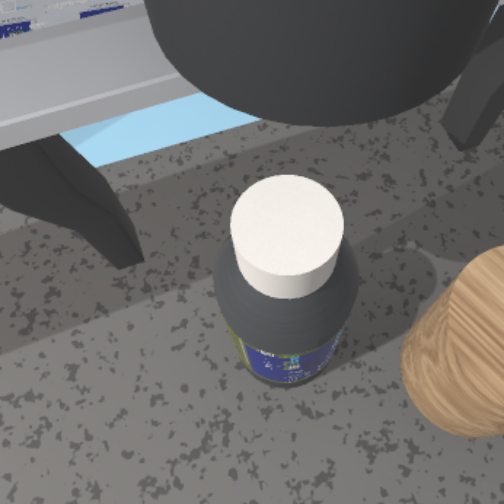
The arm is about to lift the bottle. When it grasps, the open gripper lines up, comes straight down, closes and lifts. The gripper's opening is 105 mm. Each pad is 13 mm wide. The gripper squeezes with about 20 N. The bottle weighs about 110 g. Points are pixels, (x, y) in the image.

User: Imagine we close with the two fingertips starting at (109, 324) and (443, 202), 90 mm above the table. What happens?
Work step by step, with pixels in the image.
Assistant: Way in: clear.
The fingers overlap it by 25 mm from their tips.
Width at the pads: 33 mm
Once gripped, the pads press on it about 30° from head-on.
Weight: about 110 g
Center of mass: (286, 304), 1 mm horizontally from the middle of where it's gripped
The pads can hold that.
Answer: It's held firmly, and lifts cleanly.
